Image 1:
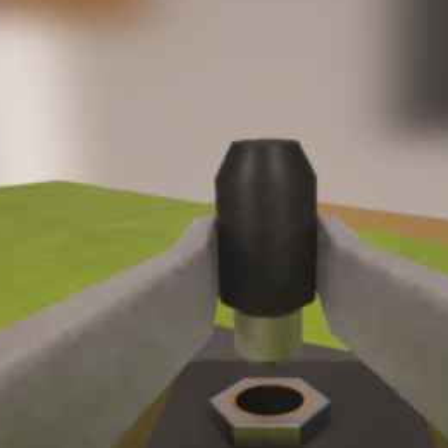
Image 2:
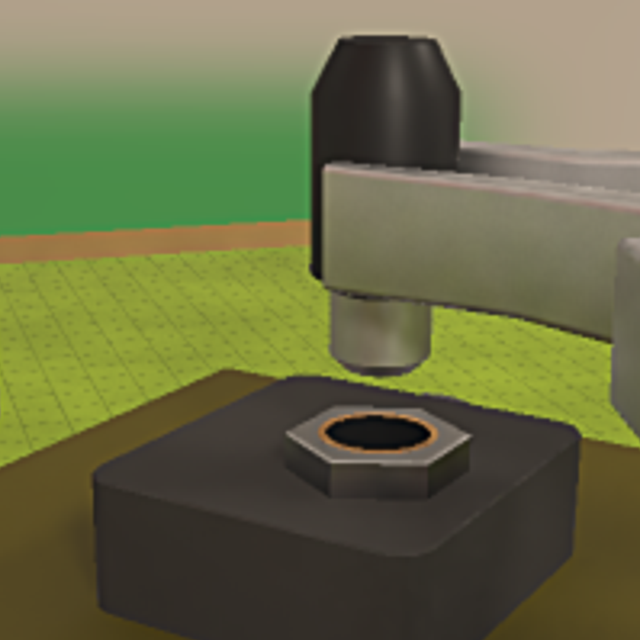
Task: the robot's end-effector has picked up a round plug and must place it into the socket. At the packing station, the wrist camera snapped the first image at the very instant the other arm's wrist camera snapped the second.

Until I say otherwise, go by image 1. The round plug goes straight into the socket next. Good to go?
Yes. It's lined up and straight, so push it straight in.
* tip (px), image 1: (268,357)
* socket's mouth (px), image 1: (269,399)
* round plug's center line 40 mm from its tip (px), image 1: (265,173)
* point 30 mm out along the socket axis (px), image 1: (267,270)
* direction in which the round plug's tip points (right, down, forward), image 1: [0.01, 0.95, 0.30]
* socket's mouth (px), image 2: (377,432)
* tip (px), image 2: (379,366)
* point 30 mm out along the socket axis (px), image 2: (382,232)
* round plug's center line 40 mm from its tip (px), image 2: (386,87)
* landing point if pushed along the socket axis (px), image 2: (377,432)
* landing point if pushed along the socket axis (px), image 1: (269,399)
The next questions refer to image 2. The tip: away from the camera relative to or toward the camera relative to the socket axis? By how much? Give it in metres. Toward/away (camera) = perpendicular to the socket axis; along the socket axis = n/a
0.0000 m
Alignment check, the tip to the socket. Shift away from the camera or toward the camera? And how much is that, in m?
0.0000 m
